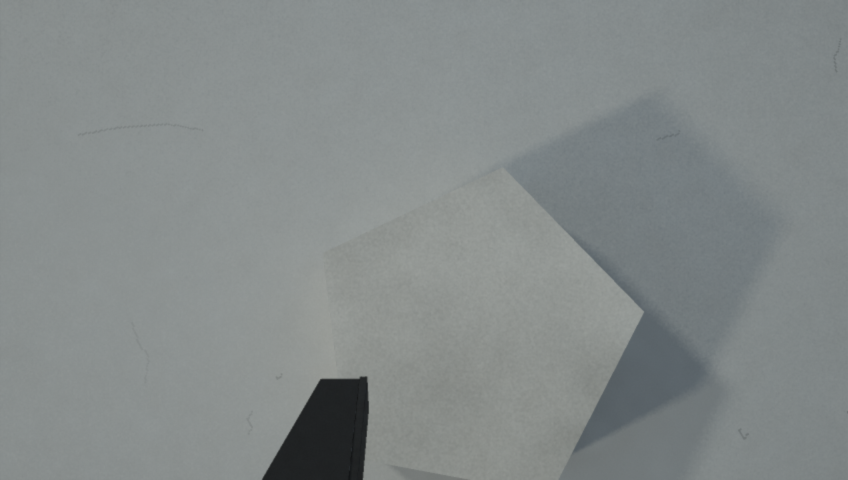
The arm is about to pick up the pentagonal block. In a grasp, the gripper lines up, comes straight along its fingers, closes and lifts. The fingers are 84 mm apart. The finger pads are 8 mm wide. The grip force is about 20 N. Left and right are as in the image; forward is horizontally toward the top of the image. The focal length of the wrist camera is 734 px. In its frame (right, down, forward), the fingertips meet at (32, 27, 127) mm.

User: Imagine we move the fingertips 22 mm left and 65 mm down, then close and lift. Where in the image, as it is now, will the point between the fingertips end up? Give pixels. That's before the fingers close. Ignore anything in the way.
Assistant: (464, 363)

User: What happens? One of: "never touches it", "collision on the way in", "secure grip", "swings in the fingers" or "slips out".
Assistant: secure grip

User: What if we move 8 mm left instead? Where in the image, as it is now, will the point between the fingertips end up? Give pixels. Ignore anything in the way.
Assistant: (562, 393)

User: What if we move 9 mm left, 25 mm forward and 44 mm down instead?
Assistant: (522, 262)
